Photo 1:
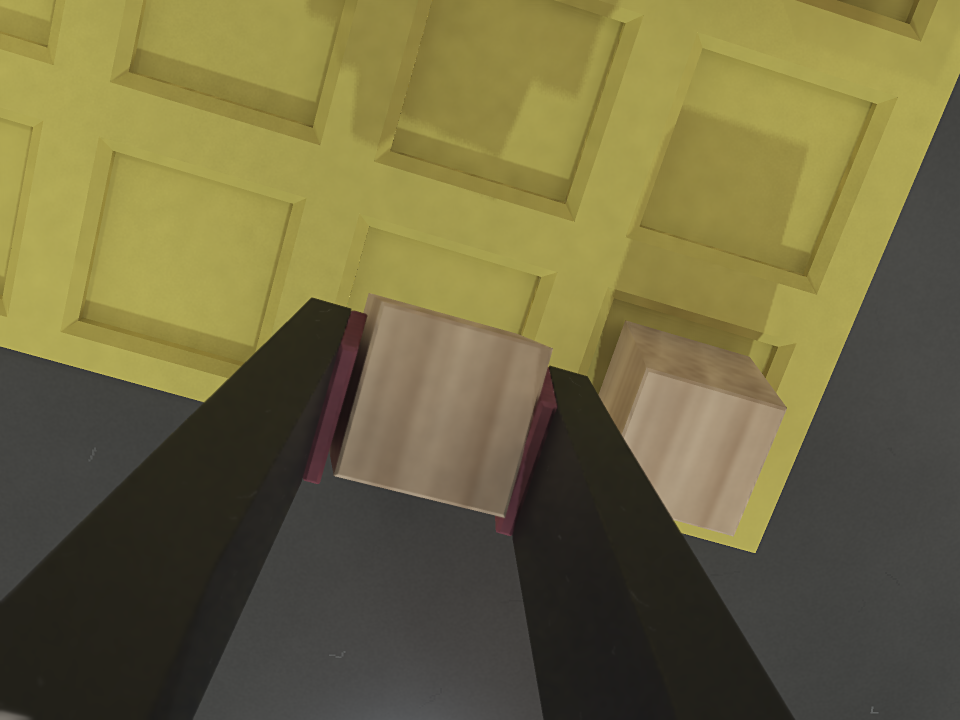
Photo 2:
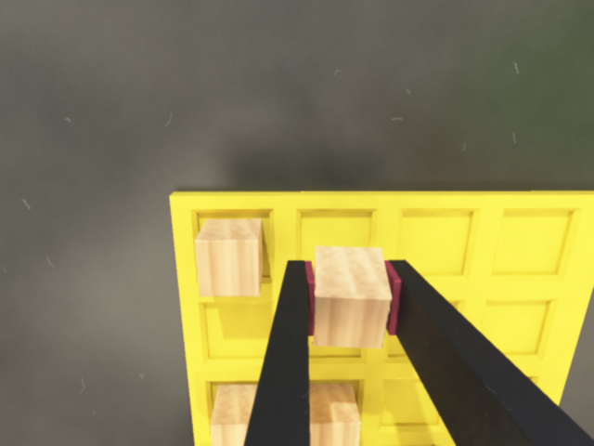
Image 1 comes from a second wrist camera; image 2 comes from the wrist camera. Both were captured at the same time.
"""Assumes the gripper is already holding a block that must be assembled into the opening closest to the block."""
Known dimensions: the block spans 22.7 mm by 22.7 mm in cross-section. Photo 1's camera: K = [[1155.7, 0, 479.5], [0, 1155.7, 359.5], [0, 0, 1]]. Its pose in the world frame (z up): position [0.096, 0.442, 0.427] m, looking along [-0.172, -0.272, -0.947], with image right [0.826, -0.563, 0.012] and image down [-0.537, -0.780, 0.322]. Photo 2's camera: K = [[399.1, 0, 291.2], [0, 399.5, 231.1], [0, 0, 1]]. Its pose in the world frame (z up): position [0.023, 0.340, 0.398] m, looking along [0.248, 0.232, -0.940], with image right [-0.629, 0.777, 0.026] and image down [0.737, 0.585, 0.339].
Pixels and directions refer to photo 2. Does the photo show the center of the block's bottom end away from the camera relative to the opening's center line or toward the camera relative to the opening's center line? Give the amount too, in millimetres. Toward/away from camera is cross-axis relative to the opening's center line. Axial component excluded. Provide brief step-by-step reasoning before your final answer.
Photo 2: leading end at (345, 271), opening at (335, 247)
Photo 1: leading end at (422, 387), opening at (430, 337)
Let g be the gap along the axis, d the offset away from photo 2's camera, and s the offset to the right in photo 2
s ≈ 0.5 mm
In photo 2 it looks 9.4 mm out along the axis: 0.4 g + 0.92 d = 9.4
In photo 1 it looks 7.4 mm out along the axis: 0.3 g - 0.94 d + 0.15 s = 7.4
Solving: g = 23.9 mm, d = -0.2 mm
Answer: 0.2 mm toward
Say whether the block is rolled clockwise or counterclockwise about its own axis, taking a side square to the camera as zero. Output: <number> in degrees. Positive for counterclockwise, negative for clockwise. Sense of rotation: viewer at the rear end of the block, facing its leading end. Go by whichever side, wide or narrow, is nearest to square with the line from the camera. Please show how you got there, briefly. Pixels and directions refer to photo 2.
Across its leading end, its midline runs from (315, 270) to (375, 272)
Square to the camera, that would run from (315, 273) to (376, 268)
So it's rolled about 8° clockwise
Answer: -8
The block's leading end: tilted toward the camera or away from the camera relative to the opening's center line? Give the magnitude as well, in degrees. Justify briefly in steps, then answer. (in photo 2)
If it were straight, the block would be seen about 27° from end-on
It's seen about 40° from end-on
Its rear end leans 40 - 27 = 13° away from the camera, so its leading end points toward the camera
Answer: 13° toward
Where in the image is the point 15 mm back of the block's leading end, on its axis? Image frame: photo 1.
(434, 401)
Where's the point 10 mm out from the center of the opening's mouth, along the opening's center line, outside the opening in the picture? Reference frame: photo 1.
(428, 356)
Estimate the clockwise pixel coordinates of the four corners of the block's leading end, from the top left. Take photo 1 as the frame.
(370, 296), (512, 335), (472, 475), (331, 440)
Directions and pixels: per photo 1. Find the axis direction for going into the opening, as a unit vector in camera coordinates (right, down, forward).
[-0.01, -0.32, 0.95]
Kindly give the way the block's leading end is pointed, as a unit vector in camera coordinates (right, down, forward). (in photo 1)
[-0.16, -0.10, 0.98]
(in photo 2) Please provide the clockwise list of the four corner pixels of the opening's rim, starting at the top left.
(300, 213), (373, 213), (368, 278), (299, 279)
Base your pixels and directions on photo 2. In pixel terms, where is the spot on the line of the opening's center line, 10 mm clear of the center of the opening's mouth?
(338, 256)
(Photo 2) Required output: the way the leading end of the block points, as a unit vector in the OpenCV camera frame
[0.05, -0.57, 0.82]
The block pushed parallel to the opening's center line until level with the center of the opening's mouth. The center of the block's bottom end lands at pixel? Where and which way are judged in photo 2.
(336, 246)
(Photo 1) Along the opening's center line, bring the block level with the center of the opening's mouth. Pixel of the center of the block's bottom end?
(427, 338)
